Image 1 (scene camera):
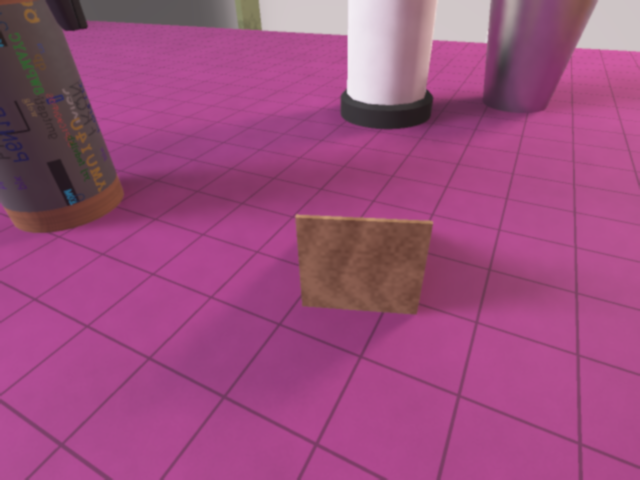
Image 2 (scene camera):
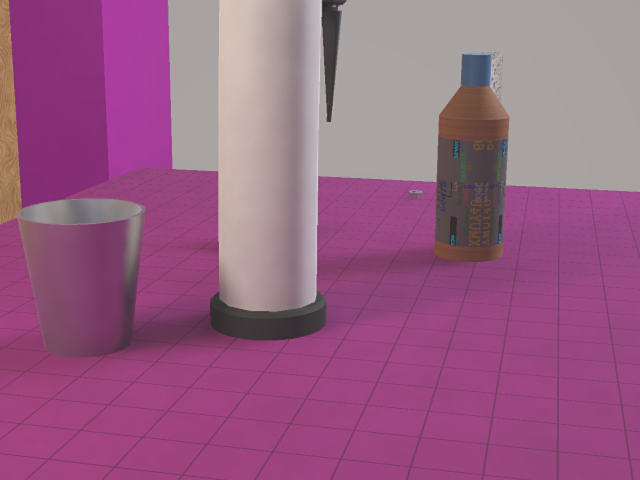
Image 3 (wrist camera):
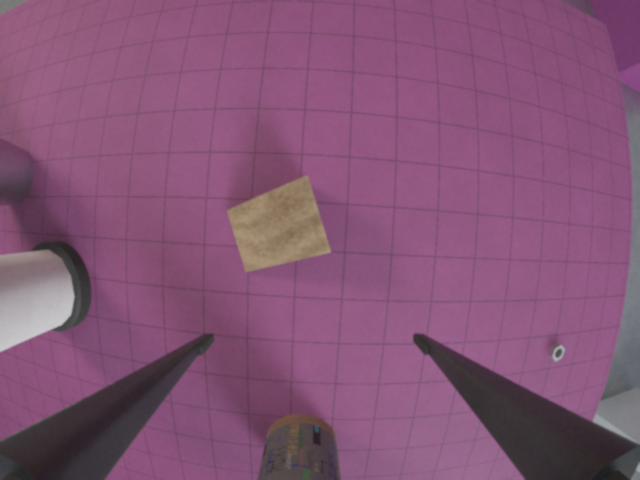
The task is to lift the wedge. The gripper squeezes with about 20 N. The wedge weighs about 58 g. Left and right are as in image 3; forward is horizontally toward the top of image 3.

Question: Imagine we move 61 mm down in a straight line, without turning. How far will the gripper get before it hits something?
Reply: All the way
